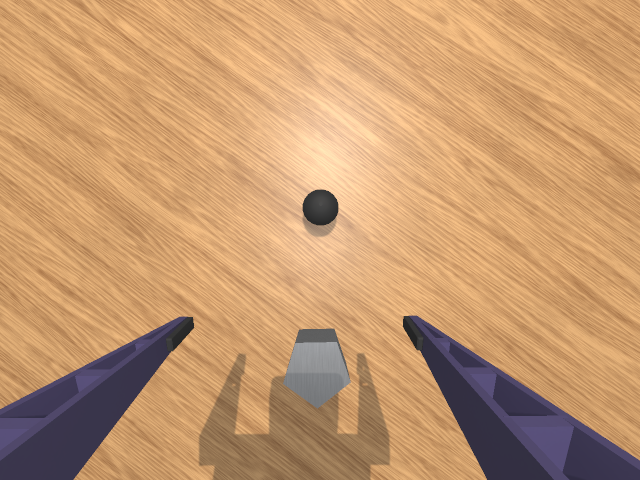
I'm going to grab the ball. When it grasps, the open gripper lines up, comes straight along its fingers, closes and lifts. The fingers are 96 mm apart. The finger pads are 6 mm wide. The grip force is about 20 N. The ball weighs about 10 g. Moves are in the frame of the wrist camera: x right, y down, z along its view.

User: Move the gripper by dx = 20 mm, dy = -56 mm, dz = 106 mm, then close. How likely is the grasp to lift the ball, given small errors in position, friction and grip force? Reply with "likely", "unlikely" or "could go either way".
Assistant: could go either way

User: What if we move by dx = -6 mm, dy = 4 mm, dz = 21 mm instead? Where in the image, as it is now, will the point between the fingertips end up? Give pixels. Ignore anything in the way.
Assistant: (291, 315)

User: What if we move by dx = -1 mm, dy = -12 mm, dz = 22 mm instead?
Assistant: (299, 286)

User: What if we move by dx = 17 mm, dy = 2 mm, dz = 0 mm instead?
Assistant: (334, 326)

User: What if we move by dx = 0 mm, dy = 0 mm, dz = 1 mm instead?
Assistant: (298, 319)

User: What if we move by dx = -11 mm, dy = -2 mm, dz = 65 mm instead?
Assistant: (291, 289)

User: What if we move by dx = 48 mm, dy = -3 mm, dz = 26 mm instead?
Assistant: (387, 301)

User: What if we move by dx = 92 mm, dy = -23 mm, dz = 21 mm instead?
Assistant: (471, 266)

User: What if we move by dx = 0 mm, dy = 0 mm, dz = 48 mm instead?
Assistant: (304, 297)
